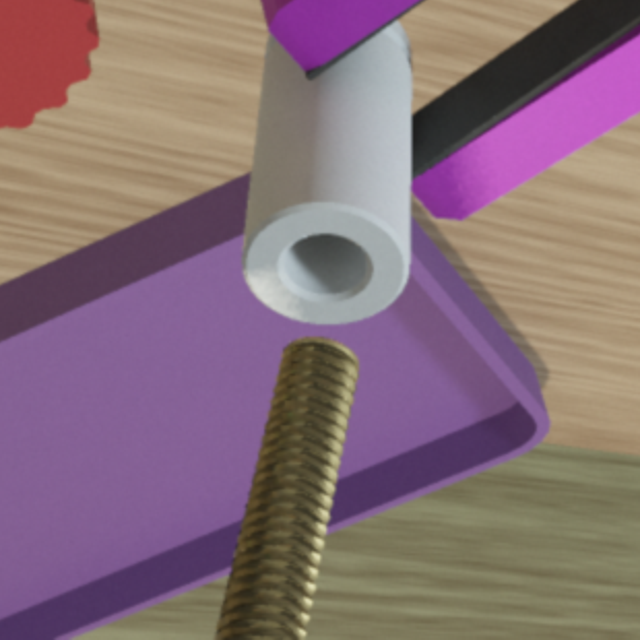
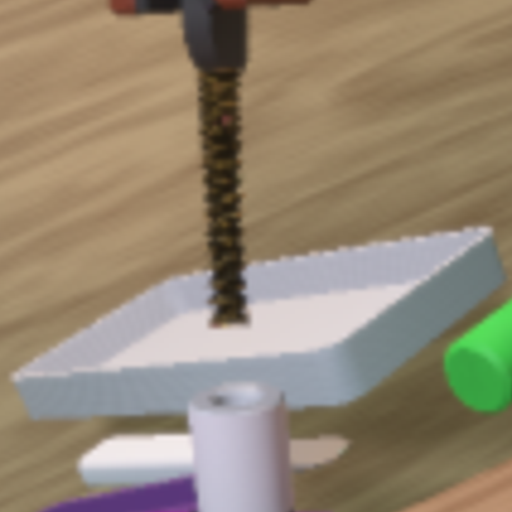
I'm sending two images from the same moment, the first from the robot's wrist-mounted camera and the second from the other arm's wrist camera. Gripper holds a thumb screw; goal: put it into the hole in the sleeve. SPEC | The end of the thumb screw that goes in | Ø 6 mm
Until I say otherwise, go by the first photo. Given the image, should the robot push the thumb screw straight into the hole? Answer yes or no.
No. Tilt the thumb screw's back end 7° right and 8° closer to the camera, pivoting on its leading end. Then push it straight in.

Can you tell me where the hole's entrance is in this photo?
(325, 268)

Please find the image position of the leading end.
(321, 358)

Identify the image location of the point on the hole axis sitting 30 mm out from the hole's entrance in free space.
(305, 584)

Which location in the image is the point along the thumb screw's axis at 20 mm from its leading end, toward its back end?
(268, 598)

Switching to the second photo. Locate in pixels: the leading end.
(229, 325)

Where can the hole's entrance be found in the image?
(236, 397)

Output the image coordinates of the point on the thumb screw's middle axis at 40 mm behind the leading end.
(216, 19)

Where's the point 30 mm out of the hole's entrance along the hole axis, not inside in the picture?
(217, 170)

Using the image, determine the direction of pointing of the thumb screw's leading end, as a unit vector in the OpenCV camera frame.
[0.04, 0.99, 0.14]

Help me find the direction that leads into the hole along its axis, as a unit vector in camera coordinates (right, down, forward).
[0.03, 0.95, 0.32]

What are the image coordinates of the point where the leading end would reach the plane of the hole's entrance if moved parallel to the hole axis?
(236, 397)

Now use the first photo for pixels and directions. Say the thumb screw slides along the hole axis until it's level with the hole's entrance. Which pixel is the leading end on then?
(327, 266)

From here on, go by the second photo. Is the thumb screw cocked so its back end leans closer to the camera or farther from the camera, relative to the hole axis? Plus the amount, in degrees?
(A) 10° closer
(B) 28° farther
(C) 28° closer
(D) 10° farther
D

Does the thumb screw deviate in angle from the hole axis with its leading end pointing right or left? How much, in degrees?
Left, 2°

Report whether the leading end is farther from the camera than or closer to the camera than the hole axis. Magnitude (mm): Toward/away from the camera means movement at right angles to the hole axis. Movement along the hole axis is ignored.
Closer, 0.2 mm

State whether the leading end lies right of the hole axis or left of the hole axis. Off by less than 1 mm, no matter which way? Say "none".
none
